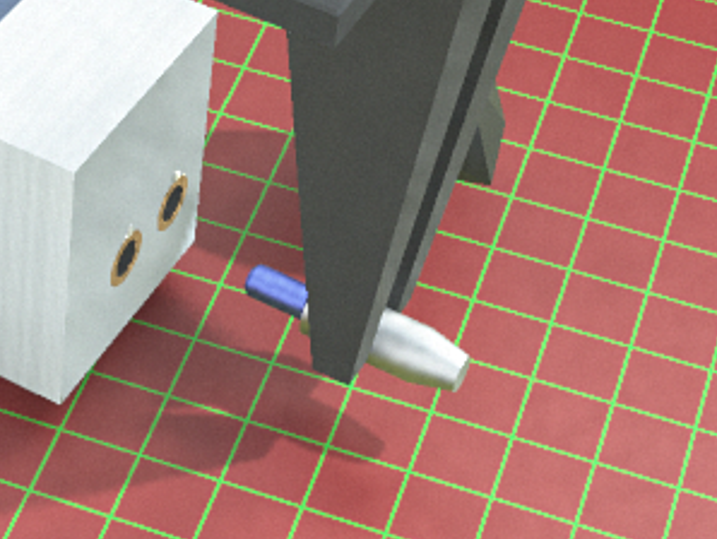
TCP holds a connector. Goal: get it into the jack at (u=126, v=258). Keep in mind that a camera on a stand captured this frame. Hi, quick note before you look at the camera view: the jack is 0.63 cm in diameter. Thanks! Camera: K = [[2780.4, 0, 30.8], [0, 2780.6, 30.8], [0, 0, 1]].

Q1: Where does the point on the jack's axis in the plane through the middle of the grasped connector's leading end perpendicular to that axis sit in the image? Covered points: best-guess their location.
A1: [219, 301]
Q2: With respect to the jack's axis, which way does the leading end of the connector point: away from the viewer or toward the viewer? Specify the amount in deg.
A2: 0.0 degrees
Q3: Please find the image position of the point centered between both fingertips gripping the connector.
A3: [360, 340]
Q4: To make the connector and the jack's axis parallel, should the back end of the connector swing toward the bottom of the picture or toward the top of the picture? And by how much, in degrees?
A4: 0.0 degrees
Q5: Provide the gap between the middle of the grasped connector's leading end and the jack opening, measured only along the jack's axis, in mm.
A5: 16.5 mm
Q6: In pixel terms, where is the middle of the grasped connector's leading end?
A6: [250, 277]
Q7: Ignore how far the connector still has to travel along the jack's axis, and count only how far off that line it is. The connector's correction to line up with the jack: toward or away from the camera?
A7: Toward
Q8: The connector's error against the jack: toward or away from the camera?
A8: Away
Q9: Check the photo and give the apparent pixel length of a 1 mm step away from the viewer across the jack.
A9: 2.0
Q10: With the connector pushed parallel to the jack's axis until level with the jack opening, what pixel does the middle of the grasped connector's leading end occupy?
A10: [158, 236]
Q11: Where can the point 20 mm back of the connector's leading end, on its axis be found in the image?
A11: [365, 330]
